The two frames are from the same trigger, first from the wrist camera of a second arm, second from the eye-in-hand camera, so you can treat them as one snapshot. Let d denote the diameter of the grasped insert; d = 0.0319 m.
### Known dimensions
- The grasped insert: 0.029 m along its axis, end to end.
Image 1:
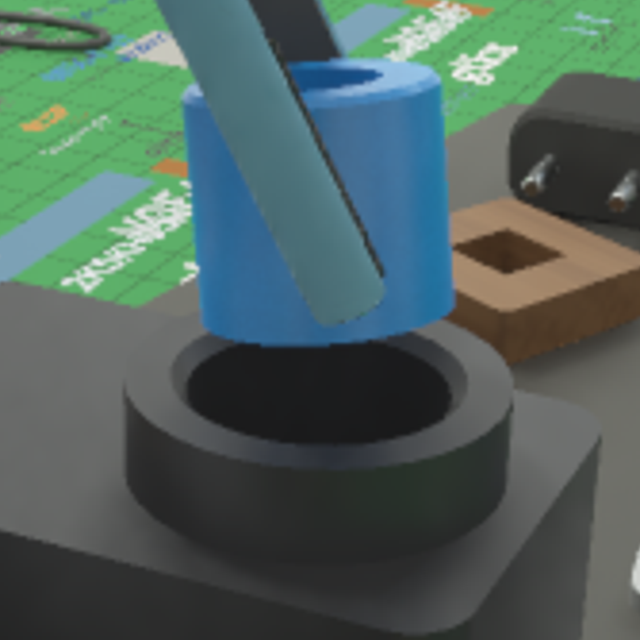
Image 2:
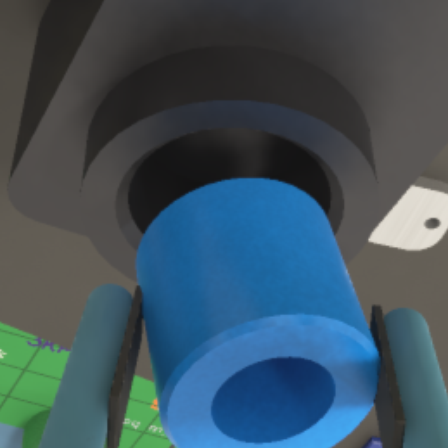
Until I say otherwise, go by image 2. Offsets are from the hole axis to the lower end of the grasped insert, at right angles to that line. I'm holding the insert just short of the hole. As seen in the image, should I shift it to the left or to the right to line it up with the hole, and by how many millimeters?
To the left, 1 mm
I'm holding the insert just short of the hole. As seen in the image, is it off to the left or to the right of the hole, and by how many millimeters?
To the right, 1 mm
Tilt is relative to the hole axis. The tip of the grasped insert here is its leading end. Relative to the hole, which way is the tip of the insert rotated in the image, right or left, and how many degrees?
Left, 10 degrees
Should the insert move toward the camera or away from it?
toward
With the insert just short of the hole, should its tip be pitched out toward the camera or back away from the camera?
Out toward the camera
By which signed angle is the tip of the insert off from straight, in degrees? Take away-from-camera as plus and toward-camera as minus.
+6°
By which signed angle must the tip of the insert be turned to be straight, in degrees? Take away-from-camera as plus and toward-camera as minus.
-6°
